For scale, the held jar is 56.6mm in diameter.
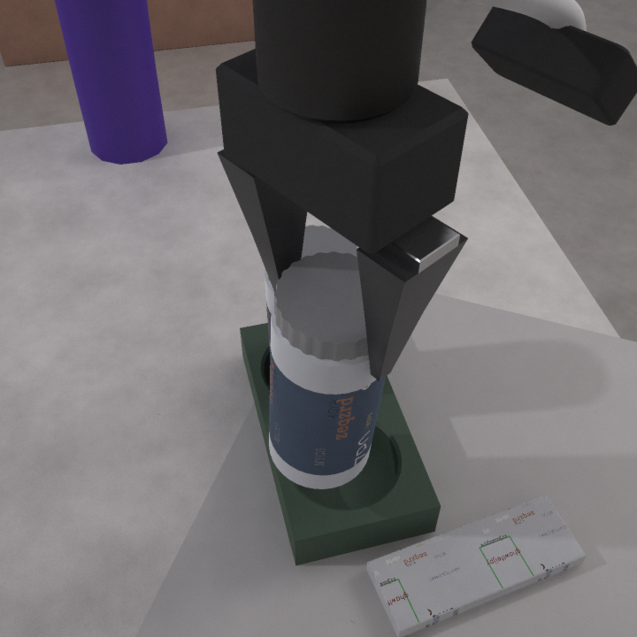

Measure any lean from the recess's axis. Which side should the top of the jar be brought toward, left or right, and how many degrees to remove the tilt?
Left, 3°
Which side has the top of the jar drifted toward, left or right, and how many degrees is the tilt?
Right, 3°
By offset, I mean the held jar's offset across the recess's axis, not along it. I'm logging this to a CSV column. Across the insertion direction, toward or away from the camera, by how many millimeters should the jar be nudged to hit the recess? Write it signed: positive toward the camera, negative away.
-13.9
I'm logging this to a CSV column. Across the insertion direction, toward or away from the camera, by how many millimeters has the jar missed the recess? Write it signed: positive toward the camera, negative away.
13.9
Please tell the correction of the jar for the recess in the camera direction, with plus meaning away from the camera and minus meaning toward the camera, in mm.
+13.9 mm
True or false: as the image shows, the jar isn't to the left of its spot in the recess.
False
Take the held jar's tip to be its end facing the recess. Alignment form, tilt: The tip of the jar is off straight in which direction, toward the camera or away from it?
The tip is off straight by 3° away from the camera.
